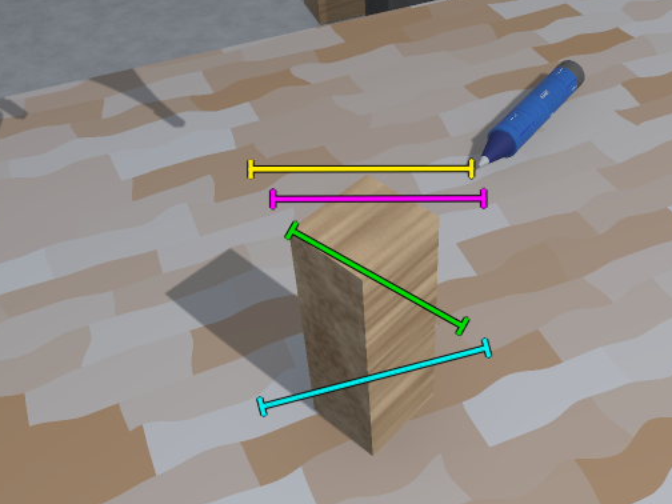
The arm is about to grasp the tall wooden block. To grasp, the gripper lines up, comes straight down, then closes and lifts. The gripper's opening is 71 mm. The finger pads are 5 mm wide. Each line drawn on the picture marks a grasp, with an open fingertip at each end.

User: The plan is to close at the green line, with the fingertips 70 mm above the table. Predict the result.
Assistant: It's held firmly, and lifts cleanly.
